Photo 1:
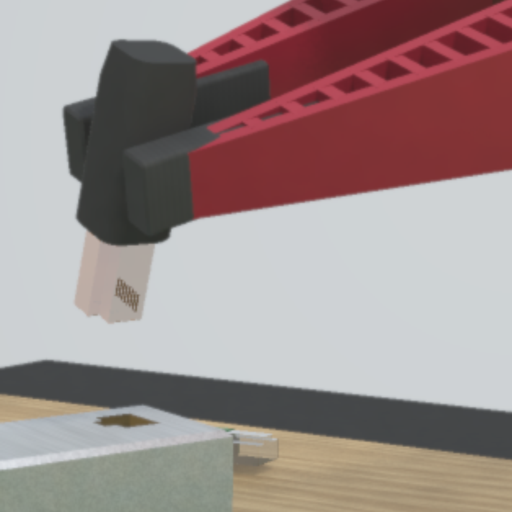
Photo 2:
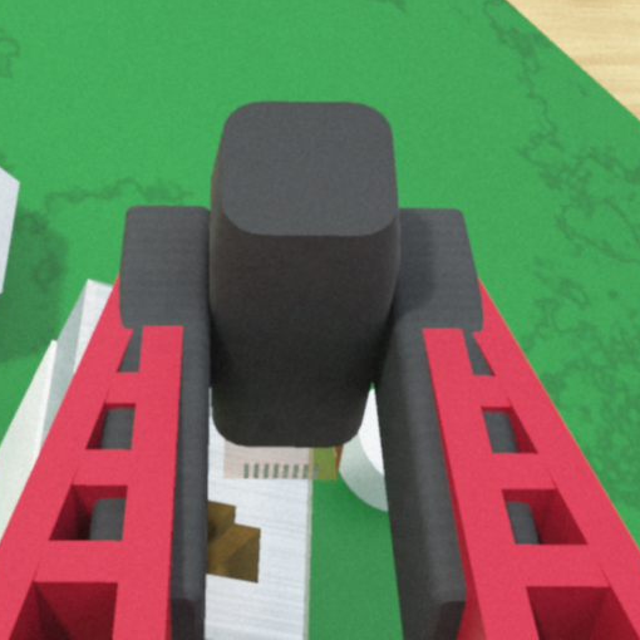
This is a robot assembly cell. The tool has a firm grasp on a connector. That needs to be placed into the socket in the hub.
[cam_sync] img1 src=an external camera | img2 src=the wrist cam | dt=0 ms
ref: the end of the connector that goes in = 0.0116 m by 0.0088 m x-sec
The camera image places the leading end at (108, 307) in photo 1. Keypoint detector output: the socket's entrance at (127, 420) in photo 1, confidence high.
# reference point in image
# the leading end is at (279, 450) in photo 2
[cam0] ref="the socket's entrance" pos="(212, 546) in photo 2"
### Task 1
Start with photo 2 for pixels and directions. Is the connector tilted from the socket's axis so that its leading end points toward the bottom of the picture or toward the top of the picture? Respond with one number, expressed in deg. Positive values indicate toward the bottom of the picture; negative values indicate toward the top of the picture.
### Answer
1

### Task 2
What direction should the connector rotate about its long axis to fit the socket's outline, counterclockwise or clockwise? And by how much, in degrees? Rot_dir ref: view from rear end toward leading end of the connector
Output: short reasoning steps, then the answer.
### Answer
Across its leading end, its midline runs from (223, 450) to (335, 451)
Matched to the socket, that would run from (223, 447) to (335, 454)
So it's rolled about 3° counterclockwise
Final answer: Clockwise, 3°

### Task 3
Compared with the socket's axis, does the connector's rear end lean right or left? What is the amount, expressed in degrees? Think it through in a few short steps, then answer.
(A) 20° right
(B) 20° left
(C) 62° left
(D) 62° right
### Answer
Leading end at (279, 450)
30 mm back along its center line: (295, 299)
If it were straight, that would be at (414, 316)
The difference has a component of 111.6 px left
At about 11.09 px/mm, that's 111.6 / 11.09 = 10.1 mm
Its rear end leans asin(10.1 / 30) = 20° that way, so its leading end points right
Final answer: B

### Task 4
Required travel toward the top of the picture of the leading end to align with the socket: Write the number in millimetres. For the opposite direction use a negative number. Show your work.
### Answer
Leading end at (279, 450), socket at (212, 546)
Gap along the axis ≈ 20.4 mm
Pushed straight in, it lands at (214, 516)
Its miss has a component of 30.7 px toward the top of the picture
Scale that way ≈ 8.2 px/mm
Offset = 30.7 / 8.2 = 3.7 mm
Final answer: -3.7
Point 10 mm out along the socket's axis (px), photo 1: (127, 364)
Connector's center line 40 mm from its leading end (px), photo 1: (146, 94)
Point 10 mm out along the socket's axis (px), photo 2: (242, 518)
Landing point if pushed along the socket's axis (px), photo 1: (108, 423)

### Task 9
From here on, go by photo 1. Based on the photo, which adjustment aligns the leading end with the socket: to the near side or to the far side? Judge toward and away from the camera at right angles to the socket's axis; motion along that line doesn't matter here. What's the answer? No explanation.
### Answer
Far side

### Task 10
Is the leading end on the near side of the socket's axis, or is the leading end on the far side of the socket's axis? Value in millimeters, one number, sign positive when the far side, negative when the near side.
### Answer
-1.7
